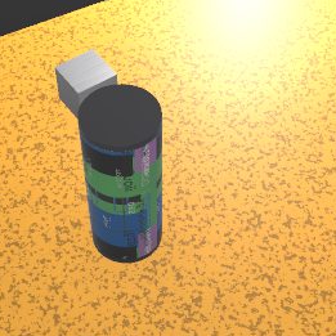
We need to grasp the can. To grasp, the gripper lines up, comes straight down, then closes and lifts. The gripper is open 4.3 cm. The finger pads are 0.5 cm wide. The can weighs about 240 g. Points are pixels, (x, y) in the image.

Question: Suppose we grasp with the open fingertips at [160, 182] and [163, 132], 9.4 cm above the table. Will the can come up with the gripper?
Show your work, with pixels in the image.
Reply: Way in: clear.
The fingers overlap it by 4.0 cm from their tips.
They meet a corner or a slope.
That's too steep for friction to hold.
Answer: No.
